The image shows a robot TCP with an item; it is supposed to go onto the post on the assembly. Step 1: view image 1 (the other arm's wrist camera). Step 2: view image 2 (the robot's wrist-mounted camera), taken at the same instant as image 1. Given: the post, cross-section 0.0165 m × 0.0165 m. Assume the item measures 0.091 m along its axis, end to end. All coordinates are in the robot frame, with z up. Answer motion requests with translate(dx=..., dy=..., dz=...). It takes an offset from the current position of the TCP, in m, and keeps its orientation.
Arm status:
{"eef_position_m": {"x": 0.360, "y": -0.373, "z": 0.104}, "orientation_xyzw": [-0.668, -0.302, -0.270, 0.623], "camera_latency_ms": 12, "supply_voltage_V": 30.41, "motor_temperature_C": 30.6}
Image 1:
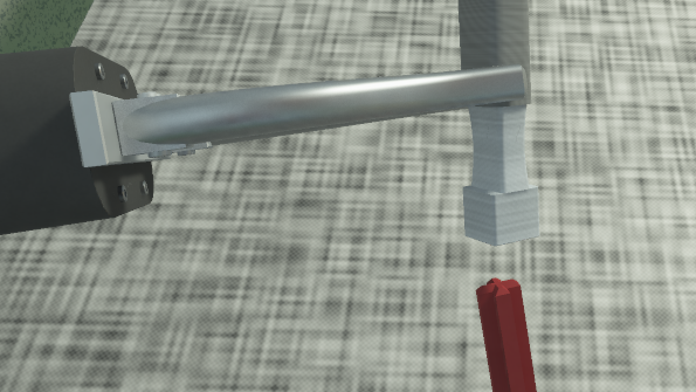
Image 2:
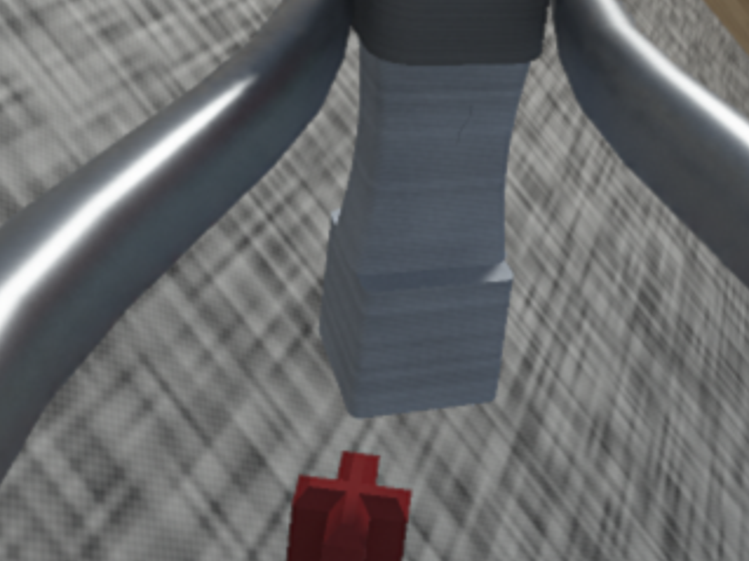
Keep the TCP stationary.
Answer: translate(dx=0.000, dy=0.000, dz=0.000)
